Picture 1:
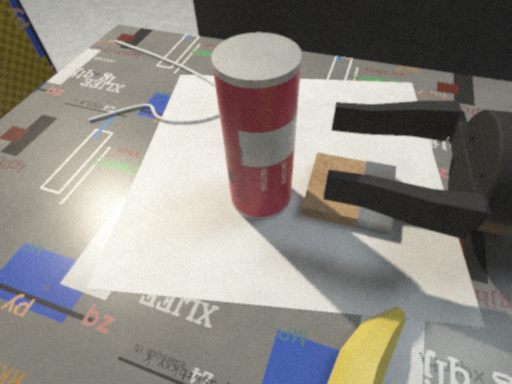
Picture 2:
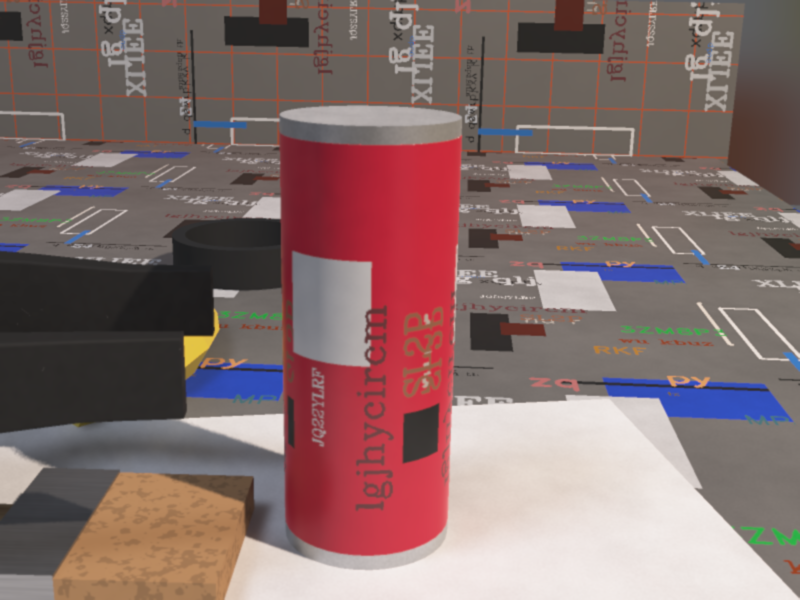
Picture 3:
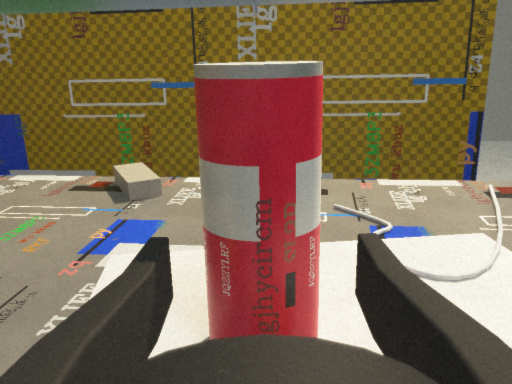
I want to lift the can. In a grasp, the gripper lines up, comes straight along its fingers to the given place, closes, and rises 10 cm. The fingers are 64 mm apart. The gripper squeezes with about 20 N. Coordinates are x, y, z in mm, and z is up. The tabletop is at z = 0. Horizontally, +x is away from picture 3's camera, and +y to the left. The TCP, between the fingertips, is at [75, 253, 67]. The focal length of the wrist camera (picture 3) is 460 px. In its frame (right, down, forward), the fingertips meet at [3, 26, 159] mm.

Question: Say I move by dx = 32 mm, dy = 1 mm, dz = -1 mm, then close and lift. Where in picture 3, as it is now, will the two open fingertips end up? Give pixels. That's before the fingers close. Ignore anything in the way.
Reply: [182, 235] and [337, 232]

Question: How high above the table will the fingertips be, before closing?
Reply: 66 mm

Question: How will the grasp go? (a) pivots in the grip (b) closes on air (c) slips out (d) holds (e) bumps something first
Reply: c

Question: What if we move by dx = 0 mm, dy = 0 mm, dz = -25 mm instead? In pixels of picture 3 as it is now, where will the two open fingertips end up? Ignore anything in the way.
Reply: [176, 331] and [353, 328]

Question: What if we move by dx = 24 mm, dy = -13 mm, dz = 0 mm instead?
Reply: [215, 240] and [377, 237]
